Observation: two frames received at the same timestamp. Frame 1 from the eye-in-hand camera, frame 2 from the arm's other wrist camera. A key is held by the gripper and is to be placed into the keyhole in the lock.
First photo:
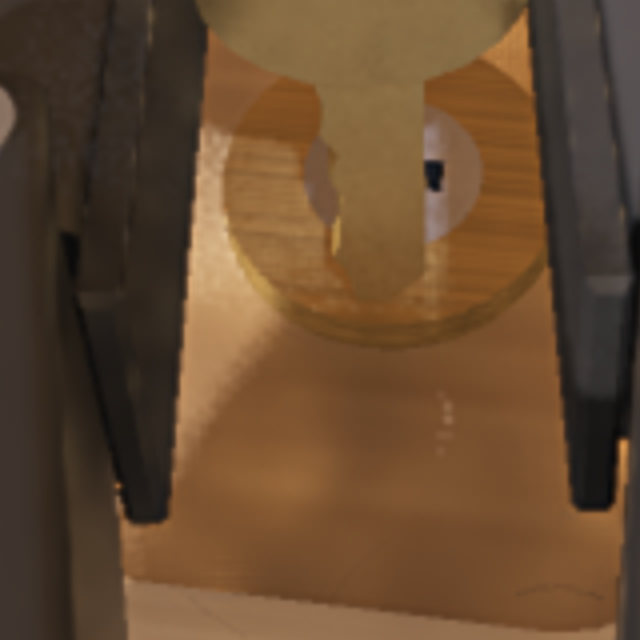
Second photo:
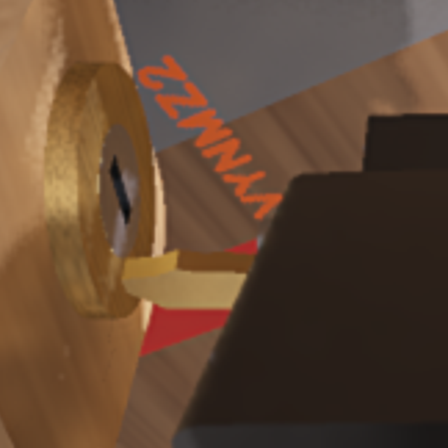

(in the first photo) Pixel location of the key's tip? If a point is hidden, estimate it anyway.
(372, 287)

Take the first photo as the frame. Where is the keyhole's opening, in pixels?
(392, 172)

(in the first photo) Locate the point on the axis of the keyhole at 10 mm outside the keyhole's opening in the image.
(388, 82)

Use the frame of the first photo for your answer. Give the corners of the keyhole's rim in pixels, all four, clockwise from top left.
(345, 152), (445, 161), (441, 192), (339, 182)

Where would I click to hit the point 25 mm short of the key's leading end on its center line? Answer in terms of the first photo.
(364, 39)

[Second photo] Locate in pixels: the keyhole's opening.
(120, 191)

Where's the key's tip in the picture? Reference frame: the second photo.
(126, 276)

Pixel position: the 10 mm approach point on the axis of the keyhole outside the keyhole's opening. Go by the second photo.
(223, 189)

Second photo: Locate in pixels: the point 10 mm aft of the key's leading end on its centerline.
(236, 275)

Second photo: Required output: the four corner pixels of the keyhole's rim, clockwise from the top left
(114, 152), (131, 210), (126, 228), (108, 171)

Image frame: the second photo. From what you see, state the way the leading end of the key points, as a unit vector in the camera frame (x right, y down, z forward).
[-1.00, 0.01, 0.01]

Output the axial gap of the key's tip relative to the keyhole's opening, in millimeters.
3 mm

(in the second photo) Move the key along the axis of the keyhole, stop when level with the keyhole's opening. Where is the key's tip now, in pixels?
(95, 276)

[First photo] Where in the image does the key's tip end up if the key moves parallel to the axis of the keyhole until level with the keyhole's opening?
(374, 311)

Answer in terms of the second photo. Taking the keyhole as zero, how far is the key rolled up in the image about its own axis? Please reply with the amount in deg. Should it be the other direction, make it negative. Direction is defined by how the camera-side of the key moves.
-9

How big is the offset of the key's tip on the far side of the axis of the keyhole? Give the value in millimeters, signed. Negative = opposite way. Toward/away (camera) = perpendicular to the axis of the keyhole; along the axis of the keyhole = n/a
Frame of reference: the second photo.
-8

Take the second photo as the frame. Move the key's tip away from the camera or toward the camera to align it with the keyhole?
Away

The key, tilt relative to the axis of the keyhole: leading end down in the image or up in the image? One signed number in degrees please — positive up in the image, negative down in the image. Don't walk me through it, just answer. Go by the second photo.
1
